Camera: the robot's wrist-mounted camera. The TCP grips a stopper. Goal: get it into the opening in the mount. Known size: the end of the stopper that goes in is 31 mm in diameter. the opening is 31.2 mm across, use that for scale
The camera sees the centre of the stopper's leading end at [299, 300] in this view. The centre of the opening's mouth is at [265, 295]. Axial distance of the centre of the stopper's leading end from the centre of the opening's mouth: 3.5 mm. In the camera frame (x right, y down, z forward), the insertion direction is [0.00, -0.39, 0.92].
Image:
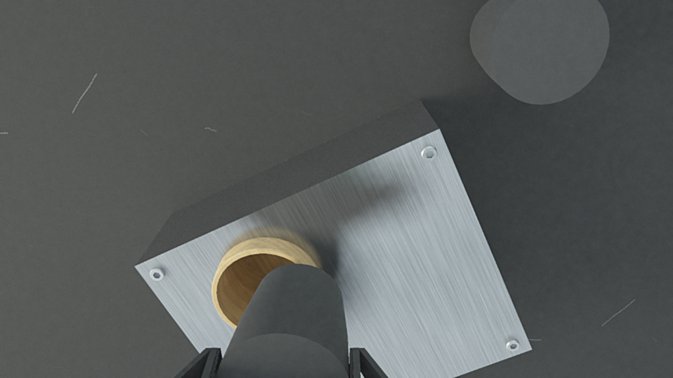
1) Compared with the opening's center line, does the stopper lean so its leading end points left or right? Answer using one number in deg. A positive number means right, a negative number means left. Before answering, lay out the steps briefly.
Leading end at [299, 300]
30 mm back along its center line: [286, 370]
If it were straight, that would be at [291, 371]
The difference has a component of 5.0 px left
At about 3.92 px/mm, that's 5.0 / 3.92 = 1.3 mm
Its rear end leans asin(1.3 / 30) = 2° that way, so its leading end points right
Answer: 2
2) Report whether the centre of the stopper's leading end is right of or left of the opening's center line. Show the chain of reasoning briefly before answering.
Leading end at [299, 300], opening at [265, 295]
Gap along the axis ≈ 3.5 mm
Pushed straight in, it lands at [300, 294]
Its miss has a component of 34.0 px right
Scale that way ≈ 3.16 px/mm
Offset = 34.0 / 3.16 = 10.8 mm
Answer: Right
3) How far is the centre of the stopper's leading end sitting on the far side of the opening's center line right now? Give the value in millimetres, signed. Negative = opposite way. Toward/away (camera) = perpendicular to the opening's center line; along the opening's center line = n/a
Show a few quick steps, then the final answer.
Leading end at [299, 300], opening at [265, 295]
Gap along the axis ≈ 3.5 mm
Pushed straight in, it lands at [300, 294]
Its miss has a component of 6.9 px towards the camera
Scale that way ≈ 2.63 px/mm
Offset = 6.9 / 2.63 = 2.6 mm
Answer: -2.6
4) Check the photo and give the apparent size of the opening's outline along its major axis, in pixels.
98 px
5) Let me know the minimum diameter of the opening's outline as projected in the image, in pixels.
81 px
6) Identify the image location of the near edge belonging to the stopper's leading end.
[306, 264]
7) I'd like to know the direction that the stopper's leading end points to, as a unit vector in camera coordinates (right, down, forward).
[0.04, -0.38, 0.92]
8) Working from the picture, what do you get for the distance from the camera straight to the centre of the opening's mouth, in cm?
16.4 cm
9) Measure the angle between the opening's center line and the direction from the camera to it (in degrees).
36 degrees
